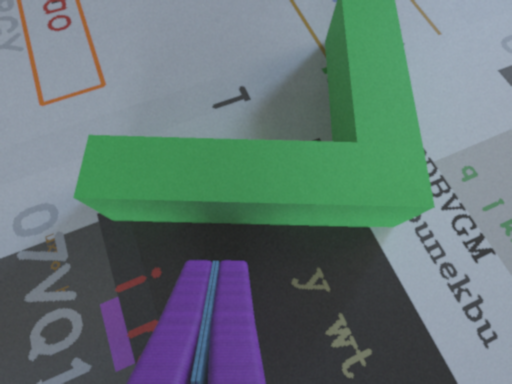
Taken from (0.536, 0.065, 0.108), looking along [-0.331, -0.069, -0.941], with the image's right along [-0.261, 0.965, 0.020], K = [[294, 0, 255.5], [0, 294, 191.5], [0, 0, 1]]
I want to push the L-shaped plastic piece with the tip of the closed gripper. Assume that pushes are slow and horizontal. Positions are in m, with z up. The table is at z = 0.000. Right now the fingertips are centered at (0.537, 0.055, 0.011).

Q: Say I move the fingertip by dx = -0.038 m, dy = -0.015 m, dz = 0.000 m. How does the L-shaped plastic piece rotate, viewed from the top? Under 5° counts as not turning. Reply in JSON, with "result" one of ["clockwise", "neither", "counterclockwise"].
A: {"result": "clockwise"}
